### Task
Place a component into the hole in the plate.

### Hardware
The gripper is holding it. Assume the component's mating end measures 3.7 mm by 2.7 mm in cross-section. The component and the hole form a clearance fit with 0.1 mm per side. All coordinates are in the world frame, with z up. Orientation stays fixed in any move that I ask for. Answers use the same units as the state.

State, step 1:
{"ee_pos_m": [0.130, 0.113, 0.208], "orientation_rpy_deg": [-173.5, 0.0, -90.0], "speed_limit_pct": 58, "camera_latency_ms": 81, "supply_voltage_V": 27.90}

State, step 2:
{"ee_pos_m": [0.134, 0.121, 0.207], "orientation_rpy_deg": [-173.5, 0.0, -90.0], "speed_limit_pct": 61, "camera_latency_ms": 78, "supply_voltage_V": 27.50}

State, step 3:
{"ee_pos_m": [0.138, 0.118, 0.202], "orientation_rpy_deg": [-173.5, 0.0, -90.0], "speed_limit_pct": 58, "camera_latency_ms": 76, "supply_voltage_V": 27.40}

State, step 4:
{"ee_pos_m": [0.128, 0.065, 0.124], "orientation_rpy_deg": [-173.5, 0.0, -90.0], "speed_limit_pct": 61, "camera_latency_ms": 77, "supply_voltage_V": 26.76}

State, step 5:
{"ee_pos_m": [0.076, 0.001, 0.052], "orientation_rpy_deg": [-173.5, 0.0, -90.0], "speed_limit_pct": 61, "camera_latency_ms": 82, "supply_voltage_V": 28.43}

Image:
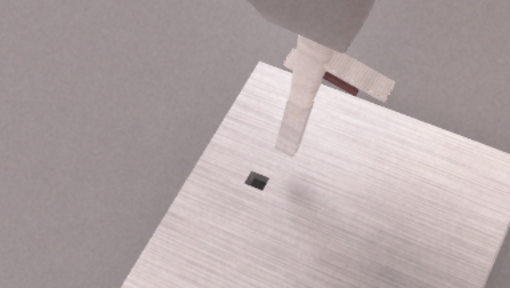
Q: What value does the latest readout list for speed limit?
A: 61%

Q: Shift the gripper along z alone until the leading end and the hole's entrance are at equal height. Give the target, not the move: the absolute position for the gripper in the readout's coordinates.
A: [0.076, 0.001, 0.045]

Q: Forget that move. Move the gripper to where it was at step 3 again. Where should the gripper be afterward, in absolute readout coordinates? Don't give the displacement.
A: [0.138, 0.118, 0.202]
